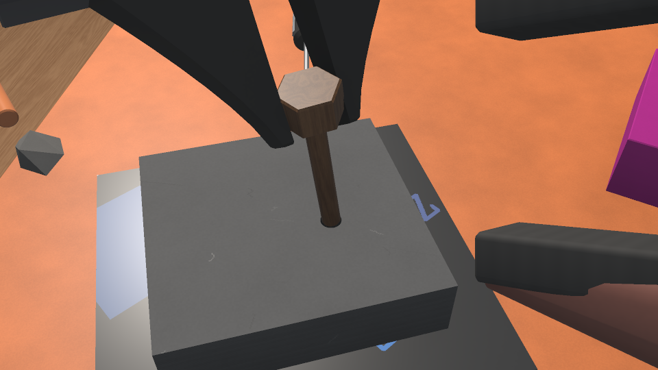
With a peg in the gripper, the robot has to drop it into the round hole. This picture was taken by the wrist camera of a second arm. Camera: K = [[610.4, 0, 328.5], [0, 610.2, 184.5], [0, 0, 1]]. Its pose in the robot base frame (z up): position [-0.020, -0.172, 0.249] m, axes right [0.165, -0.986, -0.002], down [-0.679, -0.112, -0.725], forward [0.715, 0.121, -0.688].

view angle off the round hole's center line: 43°
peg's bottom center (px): (331,219)
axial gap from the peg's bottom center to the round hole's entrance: 2.2 mm
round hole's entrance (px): (330,220)
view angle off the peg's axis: 38°
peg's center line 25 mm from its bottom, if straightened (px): (331,157)

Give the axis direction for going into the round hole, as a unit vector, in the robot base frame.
[0.00, 0.00, -1.00]
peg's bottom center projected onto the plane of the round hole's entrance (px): (331,224)
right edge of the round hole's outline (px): (341,220)
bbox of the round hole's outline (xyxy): [320, 212, 341, 227]

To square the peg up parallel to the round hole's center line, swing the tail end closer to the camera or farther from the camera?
farther

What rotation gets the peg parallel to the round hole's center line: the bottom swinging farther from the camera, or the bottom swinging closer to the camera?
closer

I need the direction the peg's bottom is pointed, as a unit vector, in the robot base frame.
[0.11, -0.09, -0.99]

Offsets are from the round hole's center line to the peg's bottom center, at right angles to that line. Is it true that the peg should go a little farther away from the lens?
Yes

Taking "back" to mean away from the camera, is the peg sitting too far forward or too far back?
too far forward
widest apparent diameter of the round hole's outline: 21 px
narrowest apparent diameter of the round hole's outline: 16 px
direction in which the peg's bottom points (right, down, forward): [0.11, 0.65, 0.75]

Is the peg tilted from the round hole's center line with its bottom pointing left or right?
right

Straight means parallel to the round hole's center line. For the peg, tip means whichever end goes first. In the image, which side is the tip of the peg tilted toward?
Right
